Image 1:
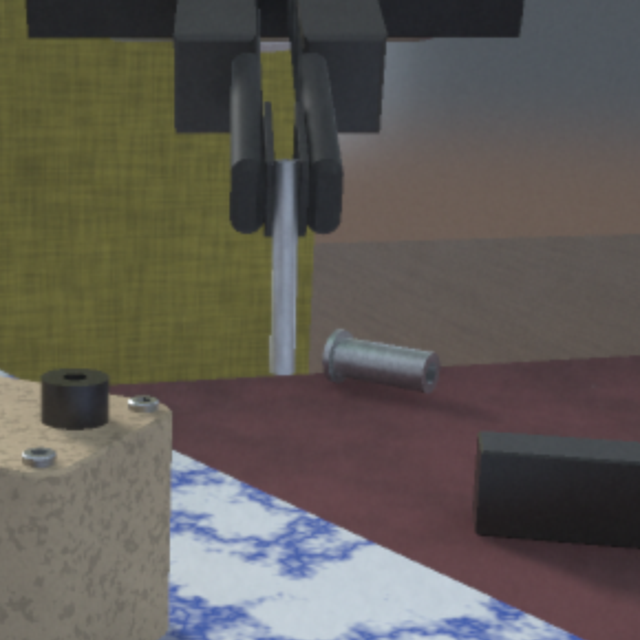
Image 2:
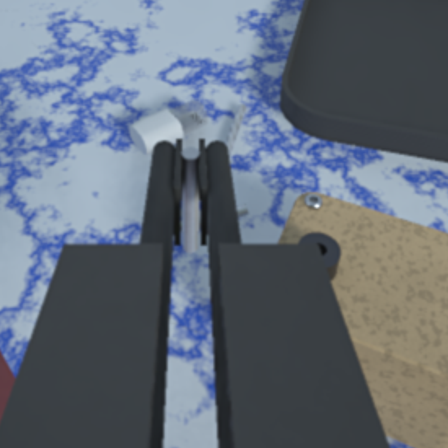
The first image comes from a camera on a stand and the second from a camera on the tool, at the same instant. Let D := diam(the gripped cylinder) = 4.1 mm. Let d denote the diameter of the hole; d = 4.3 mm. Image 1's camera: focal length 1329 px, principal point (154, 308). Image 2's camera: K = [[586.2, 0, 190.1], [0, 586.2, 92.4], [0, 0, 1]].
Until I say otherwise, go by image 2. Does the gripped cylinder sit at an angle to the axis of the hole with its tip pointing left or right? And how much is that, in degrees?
1 deg left
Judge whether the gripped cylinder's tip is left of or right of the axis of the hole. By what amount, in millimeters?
34.6 mm left
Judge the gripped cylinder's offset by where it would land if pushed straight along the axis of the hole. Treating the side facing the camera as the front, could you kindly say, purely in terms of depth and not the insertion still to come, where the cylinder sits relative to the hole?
In front of it
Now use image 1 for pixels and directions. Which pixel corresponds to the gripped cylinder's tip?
(282, 371)
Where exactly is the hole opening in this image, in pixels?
(75, 377)
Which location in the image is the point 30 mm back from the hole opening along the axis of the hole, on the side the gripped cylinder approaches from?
(75, 201)
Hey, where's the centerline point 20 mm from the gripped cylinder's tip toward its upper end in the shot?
(284, 254)
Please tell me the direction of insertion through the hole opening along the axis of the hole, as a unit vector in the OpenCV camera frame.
[-0.02, 0.98, 0.21]
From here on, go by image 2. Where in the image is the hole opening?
(319, 249)
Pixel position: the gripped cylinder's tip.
(190, 246)
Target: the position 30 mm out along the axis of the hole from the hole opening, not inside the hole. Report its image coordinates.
(334, 172)
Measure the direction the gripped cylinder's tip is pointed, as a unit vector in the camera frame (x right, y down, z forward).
[0.00, 0.78, 0.63]
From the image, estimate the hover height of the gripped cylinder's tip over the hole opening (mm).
2.0
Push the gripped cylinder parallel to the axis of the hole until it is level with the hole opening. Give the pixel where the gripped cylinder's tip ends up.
(190, 251)
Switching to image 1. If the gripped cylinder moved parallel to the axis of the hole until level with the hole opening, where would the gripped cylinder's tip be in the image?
(282, 383)
